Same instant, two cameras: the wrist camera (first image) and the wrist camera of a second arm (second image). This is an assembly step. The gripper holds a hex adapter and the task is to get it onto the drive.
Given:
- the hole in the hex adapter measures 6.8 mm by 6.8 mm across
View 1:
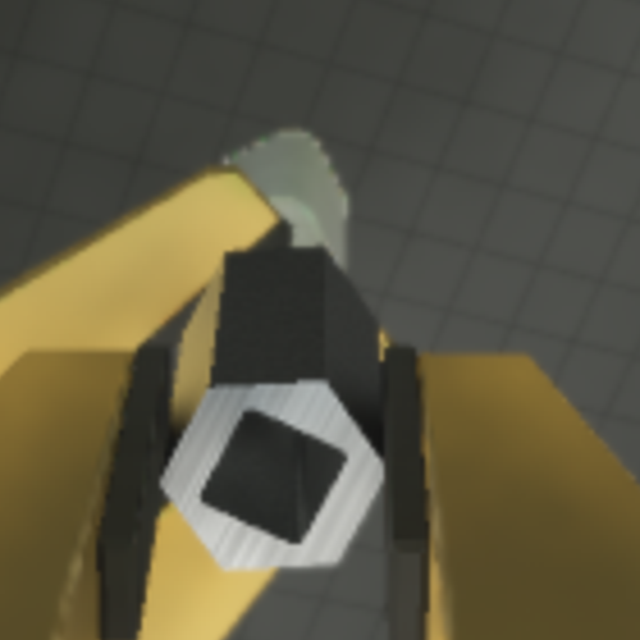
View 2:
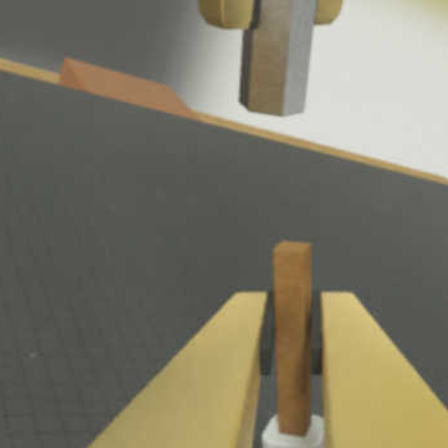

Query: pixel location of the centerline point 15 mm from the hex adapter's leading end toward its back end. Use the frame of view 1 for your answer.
[276, 408]
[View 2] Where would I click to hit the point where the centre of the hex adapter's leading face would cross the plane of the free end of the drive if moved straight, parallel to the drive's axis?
[274, 235]
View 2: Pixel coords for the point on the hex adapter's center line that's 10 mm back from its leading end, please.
[275, 55]
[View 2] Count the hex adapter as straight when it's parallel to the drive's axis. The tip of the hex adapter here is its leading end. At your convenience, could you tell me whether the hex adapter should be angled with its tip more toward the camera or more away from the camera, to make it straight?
Toward
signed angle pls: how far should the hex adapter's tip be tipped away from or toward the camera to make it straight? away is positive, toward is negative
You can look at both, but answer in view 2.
-6°
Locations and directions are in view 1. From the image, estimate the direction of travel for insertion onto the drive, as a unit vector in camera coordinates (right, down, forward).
[0.02, -0.22, 0.98]
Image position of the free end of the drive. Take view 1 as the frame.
[248, 366]
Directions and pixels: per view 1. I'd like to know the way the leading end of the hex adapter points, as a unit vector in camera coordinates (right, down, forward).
[0.01, -0.37, 0.93]
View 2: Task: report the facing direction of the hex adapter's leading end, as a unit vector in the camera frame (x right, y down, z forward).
[-0.11, 0.87, 0.49]
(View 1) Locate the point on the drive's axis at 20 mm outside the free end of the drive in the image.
[237, 424]
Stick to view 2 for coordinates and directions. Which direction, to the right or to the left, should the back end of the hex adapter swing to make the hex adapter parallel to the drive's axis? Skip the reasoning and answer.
Left
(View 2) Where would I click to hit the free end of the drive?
[292, 247]
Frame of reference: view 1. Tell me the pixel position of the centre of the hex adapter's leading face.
[281, 327]
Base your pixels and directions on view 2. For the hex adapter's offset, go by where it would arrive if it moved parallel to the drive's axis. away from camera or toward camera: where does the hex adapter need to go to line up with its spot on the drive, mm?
toward camera, 8.0 mm
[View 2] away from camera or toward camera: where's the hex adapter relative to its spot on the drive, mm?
away from camera, 8.0 mm
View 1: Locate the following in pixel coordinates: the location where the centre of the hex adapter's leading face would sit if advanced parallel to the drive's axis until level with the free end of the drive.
[289, 265]
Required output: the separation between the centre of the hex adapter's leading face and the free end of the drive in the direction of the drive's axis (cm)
2.61 cm
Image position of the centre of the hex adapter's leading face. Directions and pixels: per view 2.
[271, 108]
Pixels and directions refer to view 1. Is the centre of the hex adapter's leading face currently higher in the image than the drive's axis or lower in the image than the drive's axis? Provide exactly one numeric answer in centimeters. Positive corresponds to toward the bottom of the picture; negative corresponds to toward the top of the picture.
-0.81
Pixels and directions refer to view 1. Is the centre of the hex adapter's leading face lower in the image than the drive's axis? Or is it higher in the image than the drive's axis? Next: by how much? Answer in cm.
Higher, 0.81 cm
